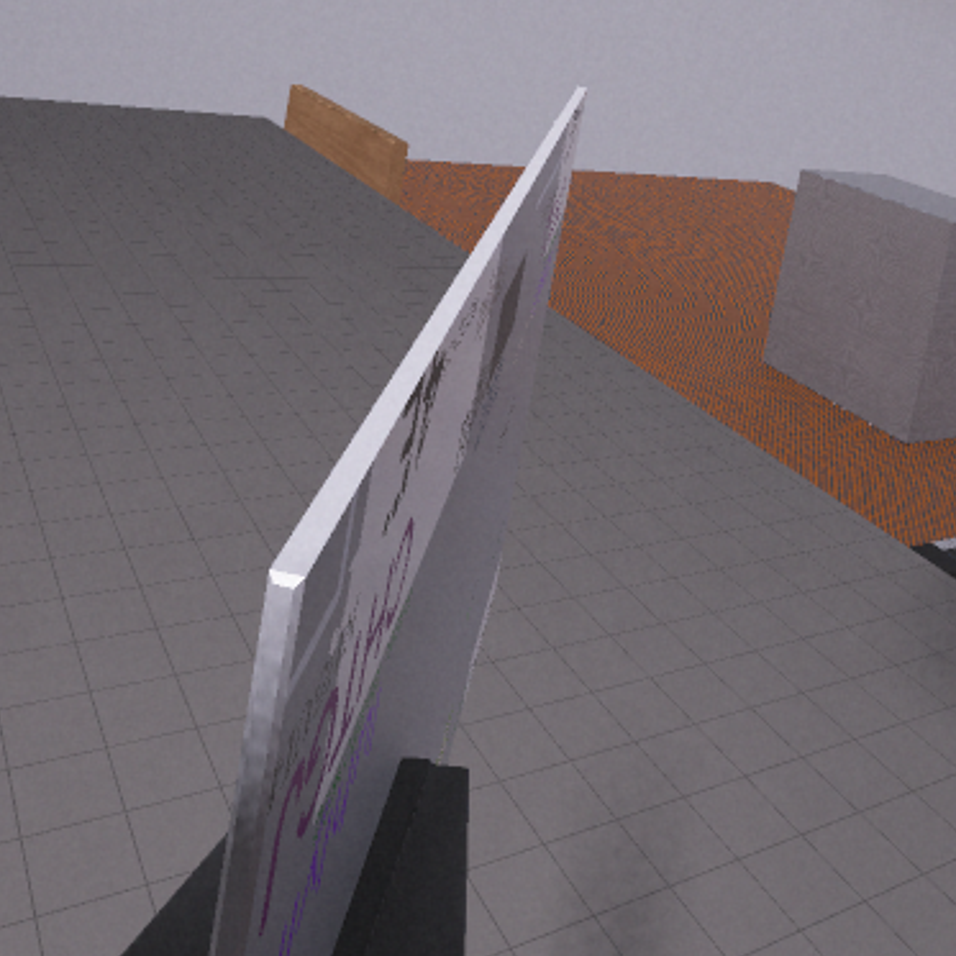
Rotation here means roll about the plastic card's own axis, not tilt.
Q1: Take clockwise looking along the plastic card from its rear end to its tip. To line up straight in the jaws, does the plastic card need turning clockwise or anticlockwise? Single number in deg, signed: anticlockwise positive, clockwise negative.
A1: 8

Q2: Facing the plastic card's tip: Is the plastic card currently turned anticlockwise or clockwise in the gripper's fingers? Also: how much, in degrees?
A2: anticlockwise, 8°

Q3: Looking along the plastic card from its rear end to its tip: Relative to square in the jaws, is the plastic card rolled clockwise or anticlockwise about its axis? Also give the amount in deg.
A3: clockwise, 8°
